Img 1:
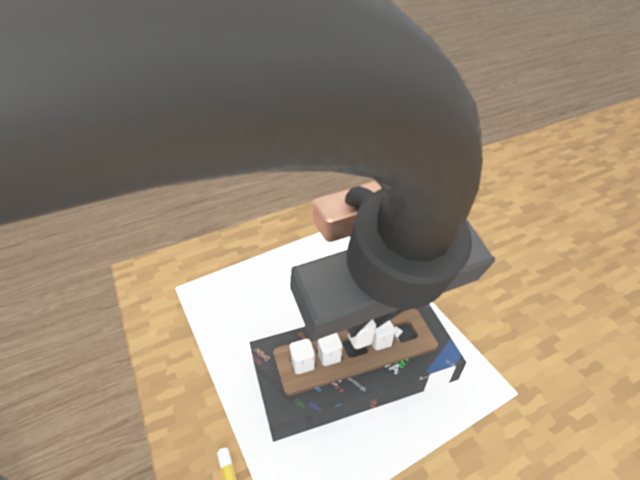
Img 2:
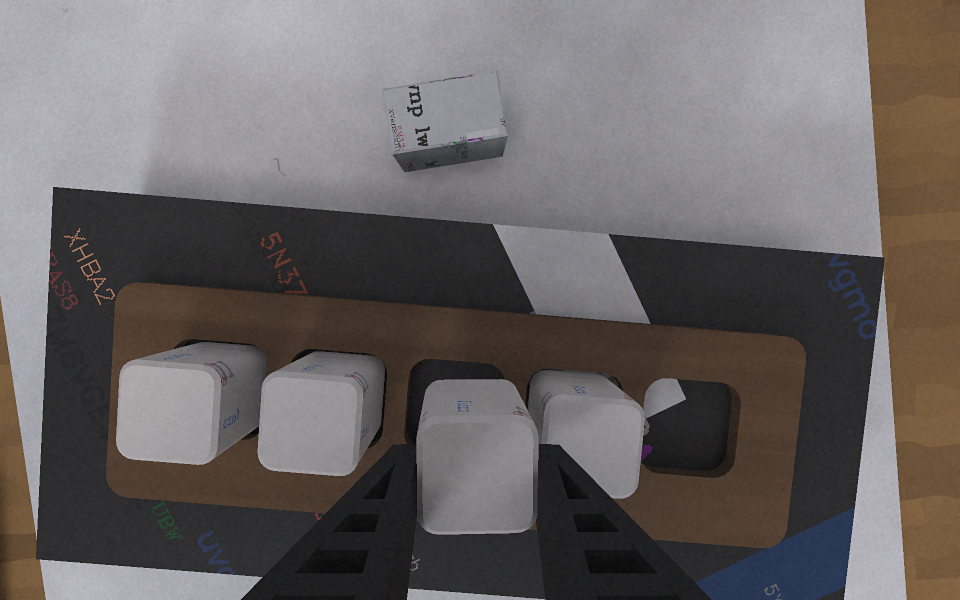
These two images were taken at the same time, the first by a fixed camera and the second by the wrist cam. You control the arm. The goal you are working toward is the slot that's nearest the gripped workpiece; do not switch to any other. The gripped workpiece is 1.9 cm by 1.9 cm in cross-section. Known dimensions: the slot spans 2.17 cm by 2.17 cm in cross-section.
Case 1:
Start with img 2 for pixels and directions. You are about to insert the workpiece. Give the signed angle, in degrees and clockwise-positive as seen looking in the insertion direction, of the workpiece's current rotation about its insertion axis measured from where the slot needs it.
-5°

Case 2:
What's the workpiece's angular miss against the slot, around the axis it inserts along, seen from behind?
5 degrees counterclockwise

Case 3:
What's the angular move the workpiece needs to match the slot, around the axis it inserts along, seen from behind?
5 degrees clockwise

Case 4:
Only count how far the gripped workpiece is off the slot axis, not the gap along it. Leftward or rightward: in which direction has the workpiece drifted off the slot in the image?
Rightward

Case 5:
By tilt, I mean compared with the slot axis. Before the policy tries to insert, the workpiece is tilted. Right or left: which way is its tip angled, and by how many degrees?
Left, 2 degrees

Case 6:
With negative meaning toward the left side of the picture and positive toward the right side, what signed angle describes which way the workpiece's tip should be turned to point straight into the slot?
+2°

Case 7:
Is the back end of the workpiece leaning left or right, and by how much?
Right, 2°
